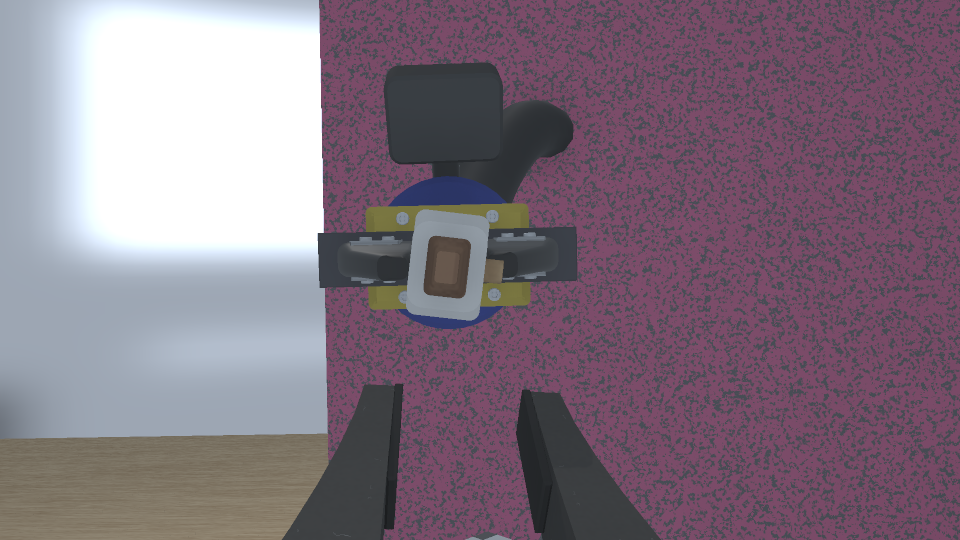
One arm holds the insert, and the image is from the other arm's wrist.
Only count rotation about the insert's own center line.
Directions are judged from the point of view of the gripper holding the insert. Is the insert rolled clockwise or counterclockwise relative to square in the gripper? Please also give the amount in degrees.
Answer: 8.1° counterclockwise
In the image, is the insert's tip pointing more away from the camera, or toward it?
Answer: Toward
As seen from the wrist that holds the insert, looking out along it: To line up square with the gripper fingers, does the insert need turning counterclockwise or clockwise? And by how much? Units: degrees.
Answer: 8.1° clockwise
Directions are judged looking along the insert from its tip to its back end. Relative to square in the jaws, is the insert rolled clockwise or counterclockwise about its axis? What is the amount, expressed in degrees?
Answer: 8.1° clockwise
